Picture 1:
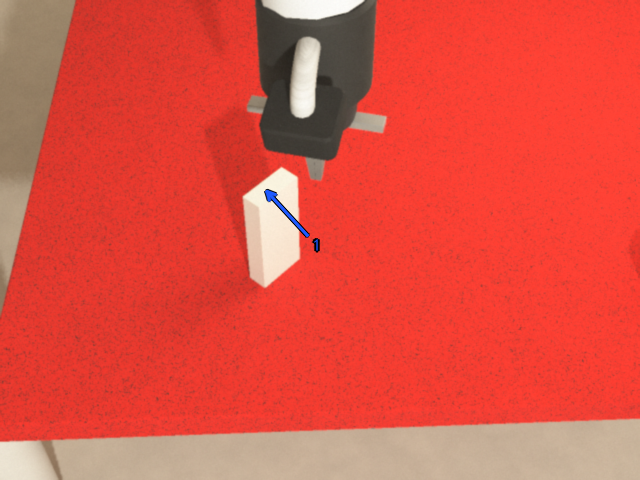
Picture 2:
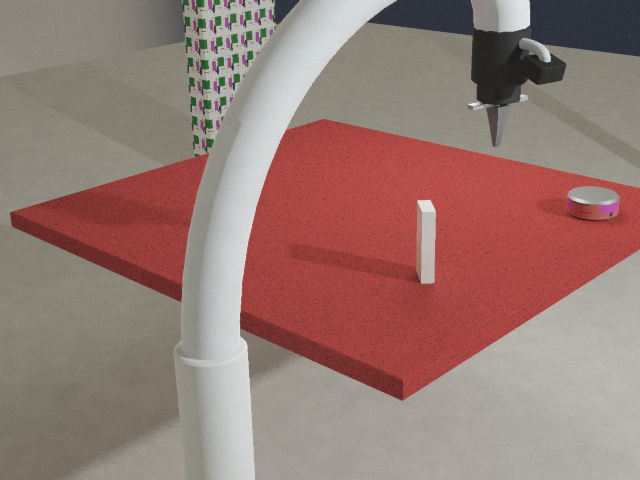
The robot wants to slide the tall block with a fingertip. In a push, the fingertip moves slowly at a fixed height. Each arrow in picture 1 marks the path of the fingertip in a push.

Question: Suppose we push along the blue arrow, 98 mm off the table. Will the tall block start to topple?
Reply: Yes.

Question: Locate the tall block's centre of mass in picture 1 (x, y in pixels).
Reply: (272, 229)
